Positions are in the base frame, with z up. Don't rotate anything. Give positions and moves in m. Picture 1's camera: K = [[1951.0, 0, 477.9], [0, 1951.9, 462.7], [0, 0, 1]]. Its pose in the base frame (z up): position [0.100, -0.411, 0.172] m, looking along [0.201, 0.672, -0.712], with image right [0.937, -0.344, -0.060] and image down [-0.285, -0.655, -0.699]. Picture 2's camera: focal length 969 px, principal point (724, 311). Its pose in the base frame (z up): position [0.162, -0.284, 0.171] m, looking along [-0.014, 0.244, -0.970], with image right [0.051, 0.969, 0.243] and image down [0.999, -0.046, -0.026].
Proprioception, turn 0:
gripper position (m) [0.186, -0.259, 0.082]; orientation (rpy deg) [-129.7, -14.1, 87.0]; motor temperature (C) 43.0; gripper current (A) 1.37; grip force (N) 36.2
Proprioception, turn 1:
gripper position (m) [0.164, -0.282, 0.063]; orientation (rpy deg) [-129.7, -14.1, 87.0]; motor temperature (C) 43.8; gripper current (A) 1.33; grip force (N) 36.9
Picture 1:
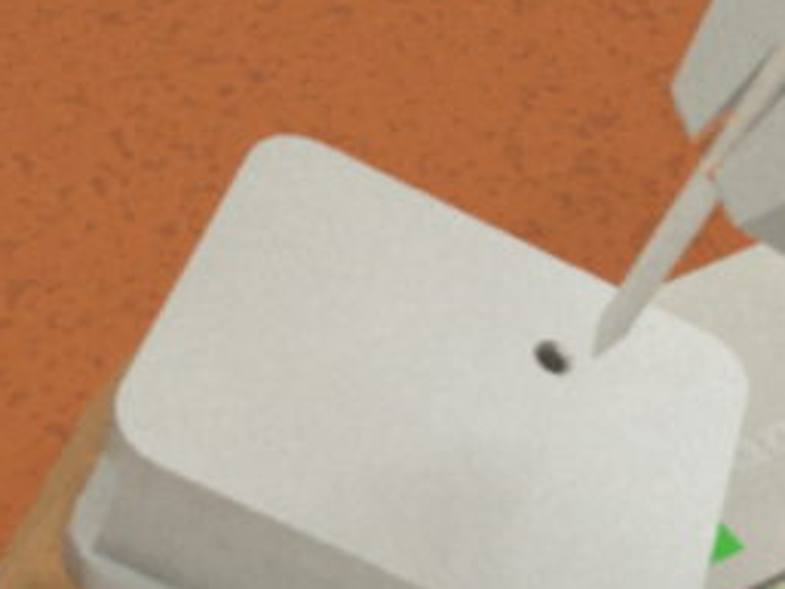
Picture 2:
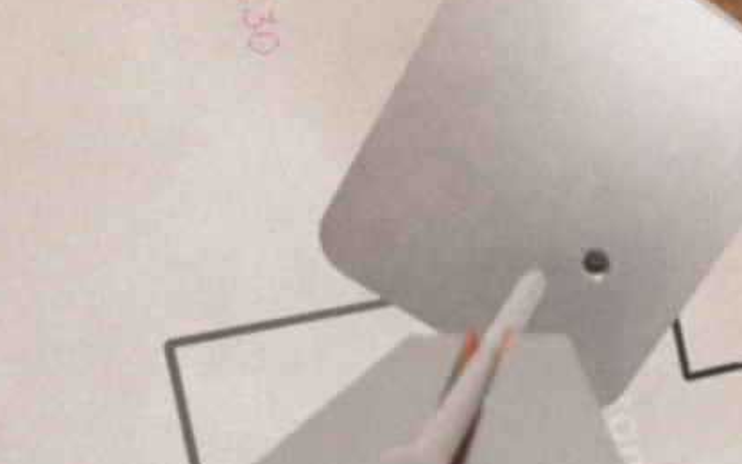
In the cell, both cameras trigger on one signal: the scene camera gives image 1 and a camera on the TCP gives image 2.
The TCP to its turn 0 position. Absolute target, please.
[0.186, -0.259, 0.082]
